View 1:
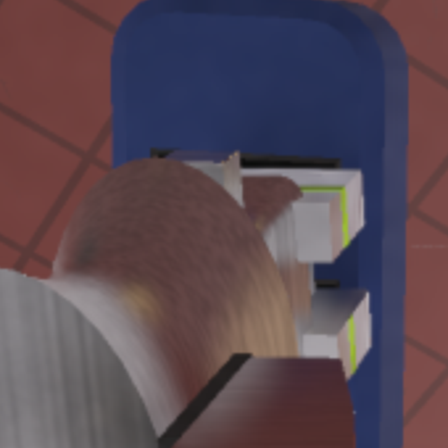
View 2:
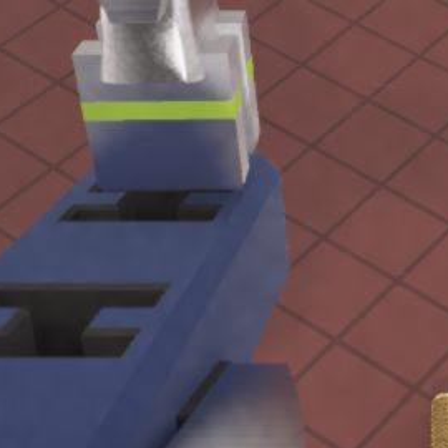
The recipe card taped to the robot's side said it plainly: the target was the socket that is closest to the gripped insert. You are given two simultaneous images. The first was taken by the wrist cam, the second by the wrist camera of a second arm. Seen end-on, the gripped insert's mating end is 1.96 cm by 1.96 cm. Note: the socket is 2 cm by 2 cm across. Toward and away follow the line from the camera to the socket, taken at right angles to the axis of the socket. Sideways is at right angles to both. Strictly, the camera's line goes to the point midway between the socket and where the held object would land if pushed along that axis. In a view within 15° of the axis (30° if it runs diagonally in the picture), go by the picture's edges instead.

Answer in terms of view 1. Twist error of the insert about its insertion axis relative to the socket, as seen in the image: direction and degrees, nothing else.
counterclockwise 3°
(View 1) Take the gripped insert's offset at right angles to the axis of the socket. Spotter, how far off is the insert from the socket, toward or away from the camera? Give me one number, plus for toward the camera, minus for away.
+4 mm
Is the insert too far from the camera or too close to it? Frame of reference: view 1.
Too close to the camera, by 4 mm.
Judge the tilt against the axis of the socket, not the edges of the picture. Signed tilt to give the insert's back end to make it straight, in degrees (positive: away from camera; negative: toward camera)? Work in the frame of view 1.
-3°
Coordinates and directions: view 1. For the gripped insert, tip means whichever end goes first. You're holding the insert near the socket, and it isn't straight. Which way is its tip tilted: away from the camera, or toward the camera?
toward
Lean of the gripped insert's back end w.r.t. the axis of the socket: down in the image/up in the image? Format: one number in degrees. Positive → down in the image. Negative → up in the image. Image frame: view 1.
+6
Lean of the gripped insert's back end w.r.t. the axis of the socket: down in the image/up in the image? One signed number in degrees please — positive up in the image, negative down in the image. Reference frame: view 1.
-6
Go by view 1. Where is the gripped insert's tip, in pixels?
[279, 255]
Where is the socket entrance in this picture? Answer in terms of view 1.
[246, 249]
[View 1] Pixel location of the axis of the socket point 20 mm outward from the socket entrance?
[198, 271]
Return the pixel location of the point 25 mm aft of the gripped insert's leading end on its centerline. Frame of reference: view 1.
[222, 314]
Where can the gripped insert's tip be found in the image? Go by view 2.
[183, 164]
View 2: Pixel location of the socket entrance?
[153, 198]
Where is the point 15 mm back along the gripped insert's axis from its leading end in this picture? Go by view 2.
[167, 58]
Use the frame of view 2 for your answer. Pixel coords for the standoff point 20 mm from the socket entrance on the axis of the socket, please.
[133, 54]
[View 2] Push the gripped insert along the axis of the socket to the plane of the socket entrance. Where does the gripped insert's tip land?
[188, 197]
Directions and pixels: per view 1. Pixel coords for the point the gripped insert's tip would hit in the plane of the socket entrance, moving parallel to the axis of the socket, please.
[289, 250]
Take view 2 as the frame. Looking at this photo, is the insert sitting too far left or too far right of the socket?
It's sitting too far right.
